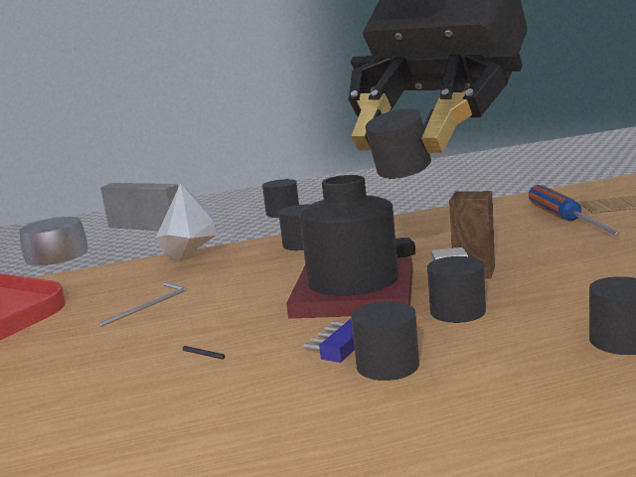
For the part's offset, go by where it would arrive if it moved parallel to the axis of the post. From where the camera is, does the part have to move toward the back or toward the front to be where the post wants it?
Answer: back

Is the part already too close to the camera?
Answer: Yes

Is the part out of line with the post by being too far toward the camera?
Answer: Yes

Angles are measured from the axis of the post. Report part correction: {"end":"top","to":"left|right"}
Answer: {"end":"top","to":"right"}

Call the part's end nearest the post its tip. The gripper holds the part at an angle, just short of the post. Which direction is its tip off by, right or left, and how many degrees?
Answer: Right, 9 degrees

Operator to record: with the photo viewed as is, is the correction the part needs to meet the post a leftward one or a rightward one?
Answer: Leftward

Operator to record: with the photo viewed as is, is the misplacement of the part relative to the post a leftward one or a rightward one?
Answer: Rightward

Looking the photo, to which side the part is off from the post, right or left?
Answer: Right

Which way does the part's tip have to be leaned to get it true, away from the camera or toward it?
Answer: Toward

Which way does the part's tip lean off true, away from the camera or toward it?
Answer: Away

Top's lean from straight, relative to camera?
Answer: 11° toward the camera.
